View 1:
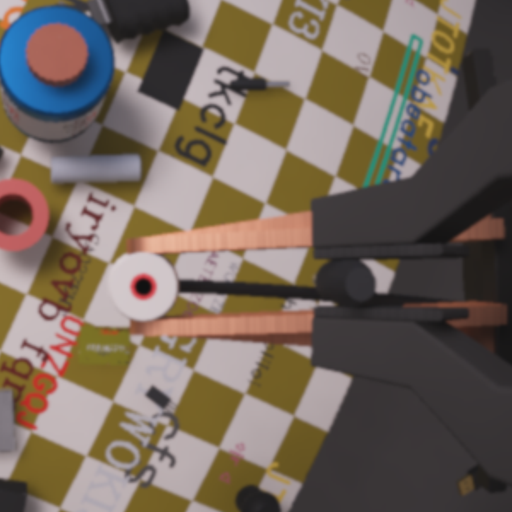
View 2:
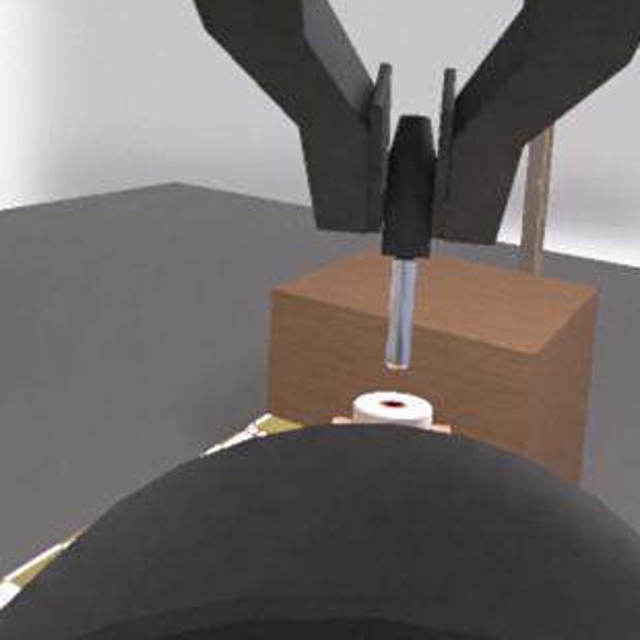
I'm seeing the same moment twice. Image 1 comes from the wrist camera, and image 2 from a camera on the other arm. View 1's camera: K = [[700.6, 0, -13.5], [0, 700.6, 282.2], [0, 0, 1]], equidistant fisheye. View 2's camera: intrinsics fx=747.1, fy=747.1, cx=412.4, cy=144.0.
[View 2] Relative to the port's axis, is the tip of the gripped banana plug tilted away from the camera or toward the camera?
toward

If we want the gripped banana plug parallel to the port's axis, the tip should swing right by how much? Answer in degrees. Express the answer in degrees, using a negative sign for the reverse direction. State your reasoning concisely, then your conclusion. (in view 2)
Tip at (397, 367)
30 mm back along its center line: (410, 185)
If it were straight, that would be at (411, 185)
The difference has a component of 1.2 px left
At about 5.96 px/mm, that's 1.2 / 5.96 = 0.2 mm
Its tail end leans asin(0.2 / 30) = 0° that way
Answer: 0

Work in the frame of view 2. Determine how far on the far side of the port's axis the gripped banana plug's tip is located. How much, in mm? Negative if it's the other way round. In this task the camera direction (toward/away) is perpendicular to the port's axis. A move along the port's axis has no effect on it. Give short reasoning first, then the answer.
Tip at (397, 367), port at (393, 404)
Gap along the axis ≈ 18.0 mm
Pushed straight in, it lands at (388, 478)
Its miss has a component of 73.0 px toward the camera
Scale that way ≈ 1.83 px/mm
Offset = 73.0 / 1.83 = 39.9 mm
Answer: -39.9

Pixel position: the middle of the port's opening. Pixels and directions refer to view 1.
(143, 286)

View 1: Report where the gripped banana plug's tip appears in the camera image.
(320, 280)

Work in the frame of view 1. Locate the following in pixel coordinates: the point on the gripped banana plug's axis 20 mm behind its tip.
(337, 281)

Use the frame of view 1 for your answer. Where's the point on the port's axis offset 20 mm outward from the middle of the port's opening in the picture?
(143, 288)

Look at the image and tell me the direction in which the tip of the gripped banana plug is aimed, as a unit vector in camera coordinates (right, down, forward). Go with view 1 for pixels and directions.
[0.31, -0.02, 0.95]

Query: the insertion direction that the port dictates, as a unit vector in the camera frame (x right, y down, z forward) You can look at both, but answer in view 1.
[0.22, -0.01, 0.98]

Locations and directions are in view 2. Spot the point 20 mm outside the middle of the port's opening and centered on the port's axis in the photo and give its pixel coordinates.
(400, 311)

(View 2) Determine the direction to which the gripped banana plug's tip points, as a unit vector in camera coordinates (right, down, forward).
[-0.07, 0.99, -0.14]

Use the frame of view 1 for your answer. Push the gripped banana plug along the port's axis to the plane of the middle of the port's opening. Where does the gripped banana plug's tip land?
(303, 279)

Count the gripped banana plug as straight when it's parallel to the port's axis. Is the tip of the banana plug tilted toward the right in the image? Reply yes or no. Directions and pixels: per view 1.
yes

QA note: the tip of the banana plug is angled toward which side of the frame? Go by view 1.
Right
